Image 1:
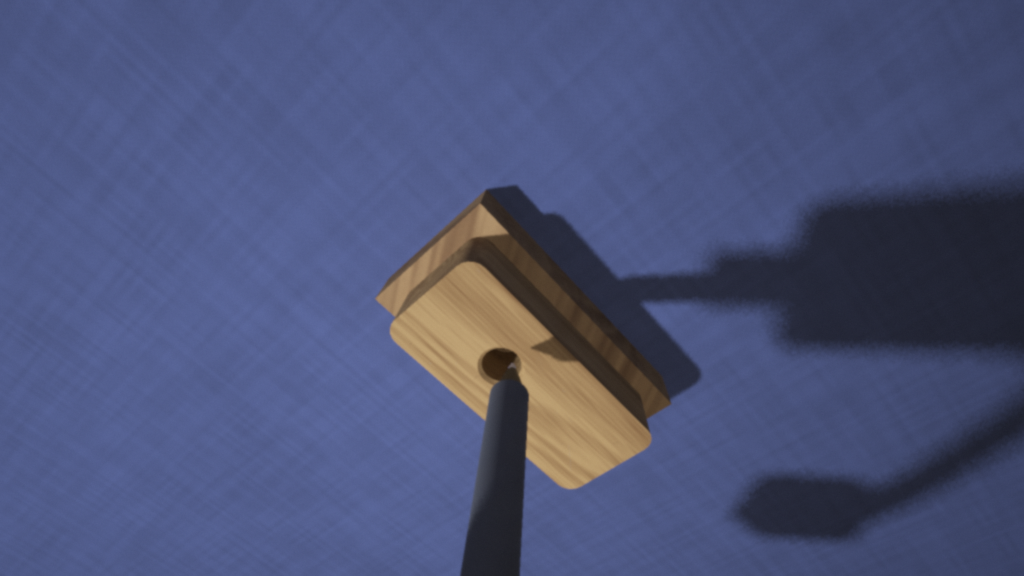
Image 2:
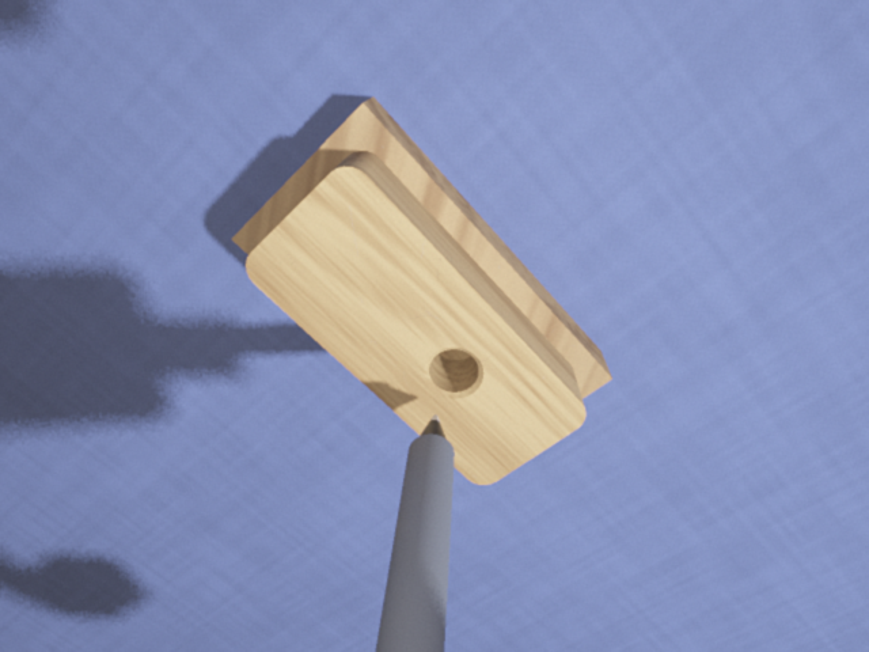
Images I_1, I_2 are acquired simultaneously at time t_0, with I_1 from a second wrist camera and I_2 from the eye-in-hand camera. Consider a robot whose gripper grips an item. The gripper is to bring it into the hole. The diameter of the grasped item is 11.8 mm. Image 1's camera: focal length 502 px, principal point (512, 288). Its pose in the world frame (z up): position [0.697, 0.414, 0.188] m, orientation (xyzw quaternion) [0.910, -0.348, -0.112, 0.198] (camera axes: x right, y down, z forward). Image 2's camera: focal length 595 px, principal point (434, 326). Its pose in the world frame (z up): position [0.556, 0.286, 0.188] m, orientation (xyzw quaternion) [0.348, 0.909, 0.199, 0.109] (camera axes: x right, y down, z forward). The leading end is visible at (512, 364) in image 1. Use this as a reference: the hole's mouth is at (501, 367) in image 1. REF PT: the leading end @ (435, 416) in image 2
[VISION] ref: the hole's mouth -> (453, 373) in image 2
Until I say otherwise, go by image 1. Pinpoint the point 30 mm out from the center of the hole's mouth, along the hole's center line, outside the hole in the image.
(492, 424)
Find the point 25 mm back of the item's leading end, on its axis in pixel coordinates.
(507, 415)
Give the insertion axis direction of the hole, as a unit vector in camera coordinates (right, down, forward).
[0.07, -0.44, 0.90]
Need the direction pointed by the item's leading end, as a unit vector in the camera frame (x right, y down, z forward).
[0.06, -0.44, 0.90]
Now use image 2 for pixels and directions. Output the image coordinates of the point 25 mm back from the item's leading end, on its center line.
(428, 476)
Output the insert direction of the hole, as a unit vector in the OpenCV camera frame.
[0.06, -0.44, 0.90]
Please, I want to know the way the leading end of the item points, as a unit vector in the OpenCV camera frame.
[0.06, -0.44, 0.90]
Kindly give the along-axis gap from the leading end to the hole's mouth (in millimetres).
10
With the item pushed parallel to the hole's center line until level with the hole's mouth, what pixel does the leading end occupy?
(437, 397)
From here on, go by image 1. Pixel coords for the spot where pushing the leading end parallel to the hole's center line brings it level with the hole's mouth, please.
(514, 348)
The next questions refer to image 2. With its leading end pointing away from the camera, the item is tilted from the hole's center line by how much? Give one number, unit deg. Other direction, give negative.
0.0
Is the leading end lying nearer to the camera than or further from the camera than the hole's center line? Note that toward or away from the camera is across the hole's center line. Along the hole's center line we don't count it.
Further
